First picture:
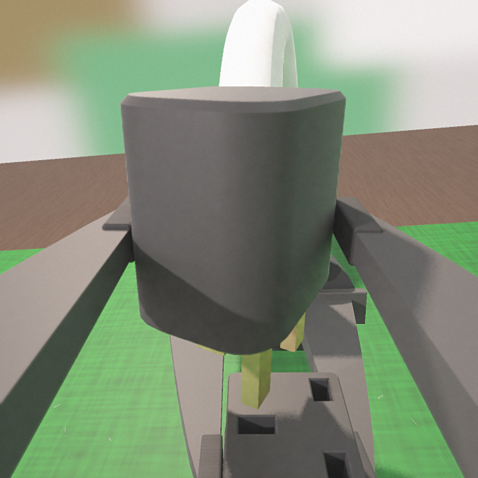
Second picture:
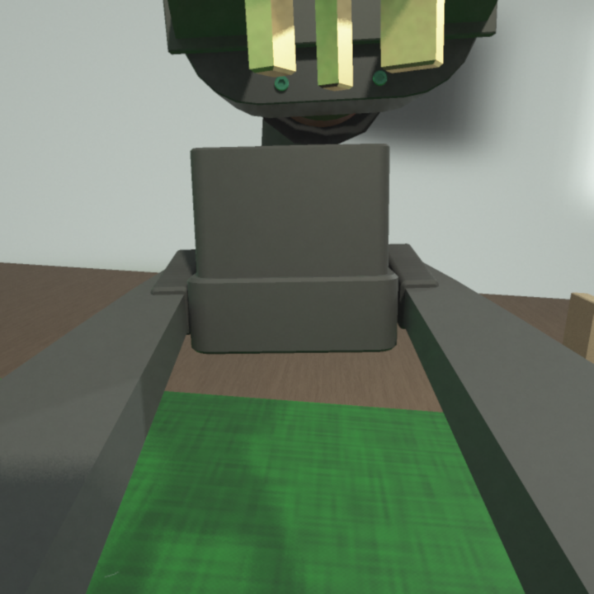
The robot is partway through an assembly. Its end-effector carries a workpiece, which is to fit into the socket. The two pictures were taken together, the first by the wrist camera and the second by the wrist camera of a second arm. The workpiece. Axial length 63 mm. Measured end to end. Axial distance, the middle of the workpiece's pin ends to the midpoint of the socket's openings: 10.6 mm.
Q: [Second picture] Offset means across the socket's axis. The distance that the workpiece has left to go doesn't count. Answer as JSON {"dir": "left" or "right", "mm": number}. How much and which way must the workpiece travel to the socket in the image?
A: {"dir": "left", "mm": 11.7}

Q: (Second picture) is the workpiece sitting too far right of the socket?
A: yes

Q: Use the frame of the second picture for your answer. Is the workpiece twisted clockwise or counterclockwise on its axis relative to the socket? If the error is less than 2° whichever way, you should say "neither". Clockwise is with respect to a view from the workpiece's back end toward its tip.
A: clockwise

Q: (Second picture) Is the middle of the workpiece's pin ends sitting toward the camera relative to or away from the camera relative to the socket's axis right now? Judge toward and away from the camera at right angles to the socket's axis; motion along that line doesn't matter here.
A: toward

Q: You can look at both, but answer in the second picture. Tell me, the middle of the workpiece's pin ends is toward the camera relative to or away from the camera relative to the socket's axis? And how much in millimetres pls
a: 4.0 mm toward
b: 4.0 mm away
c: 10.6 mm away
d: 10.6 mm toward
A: d

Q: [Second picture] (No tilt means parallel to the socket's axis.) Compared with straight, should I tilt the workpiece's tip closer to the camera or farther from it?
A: Closer to the camera.

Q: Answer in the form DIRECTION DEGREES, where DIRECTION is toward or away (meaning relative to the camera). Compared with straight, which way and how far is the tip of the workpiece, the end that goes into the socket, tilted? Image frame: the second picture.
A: away 3
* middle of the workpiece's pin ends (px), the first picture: [240, 357]
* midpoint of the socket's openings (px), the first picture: [288, 424]
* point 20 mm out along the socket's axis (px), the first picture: [291, 358]
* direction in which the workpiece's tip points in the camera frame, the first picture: [-0.01, 0.92, 0.38]
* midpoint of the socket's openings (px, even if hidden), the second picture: [292, 153]
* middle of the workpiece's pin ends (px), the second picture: [363, 75]
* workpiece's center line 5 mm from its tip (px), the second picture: [363, 39]
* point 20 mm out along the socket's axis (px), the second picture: [290, 32]
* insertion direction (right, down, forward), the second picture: [0.02, 0.98, 0.19]
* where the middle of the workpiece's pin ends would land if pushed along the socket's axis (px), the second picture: [363, 147]
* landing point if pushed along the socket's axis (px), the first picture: [240, 389]

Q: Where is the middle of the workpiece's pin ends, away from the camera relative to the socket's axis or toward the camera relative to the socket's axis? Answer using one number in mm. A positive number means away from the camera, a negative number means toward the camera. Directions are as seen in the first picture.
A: 10.4

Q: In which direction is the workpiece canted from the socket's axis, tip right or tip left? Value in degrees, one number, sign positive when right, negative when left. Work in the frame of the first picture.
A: -1

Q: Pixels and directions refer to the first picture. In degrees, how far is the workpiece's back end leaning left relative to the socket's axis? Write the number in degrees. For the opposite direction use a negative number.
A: -1
